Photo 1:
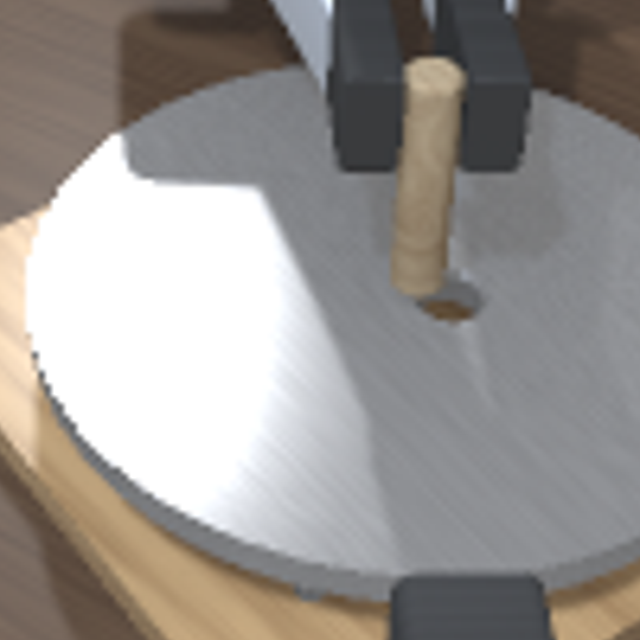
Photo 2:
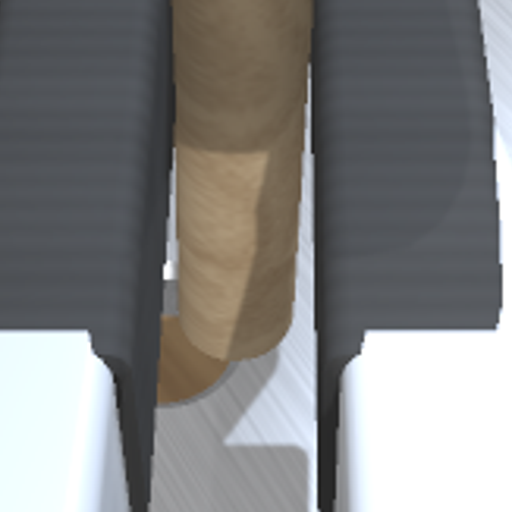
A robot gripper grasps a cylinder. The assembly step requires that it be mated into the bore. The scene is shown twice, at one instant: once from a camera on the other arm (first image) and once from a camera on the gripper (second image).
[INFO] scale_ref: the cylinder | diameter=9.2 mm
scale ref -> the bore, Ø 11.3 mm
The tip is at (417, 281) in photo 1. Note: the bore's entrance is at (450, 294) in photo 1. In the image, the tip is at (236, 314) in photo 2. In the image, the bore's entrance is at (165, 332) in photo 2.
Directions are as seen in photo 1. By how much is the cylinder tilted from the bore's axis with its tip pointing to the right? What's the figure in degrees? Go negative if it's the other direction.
2

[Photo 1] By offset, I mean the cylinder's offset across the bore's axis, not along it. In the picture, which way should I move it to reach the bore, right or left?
right

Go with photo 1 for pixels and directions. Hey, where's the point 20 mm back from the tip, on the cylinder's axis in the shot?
(425, 188)

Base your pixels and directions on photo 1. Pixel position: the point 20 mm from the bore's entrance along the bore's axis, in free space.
(463, 202)

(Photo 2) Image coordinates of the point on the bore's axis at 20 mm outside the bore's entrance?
(152, 178)

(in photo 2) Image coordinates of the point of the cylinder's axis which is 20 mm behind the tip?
(239, 157)

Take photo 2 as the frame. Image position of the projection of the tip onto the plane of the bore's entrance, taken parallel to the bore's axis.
(236, 333)

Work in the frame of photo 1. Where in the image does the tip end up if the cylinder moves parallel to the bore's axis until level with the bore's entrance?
(415, 293)
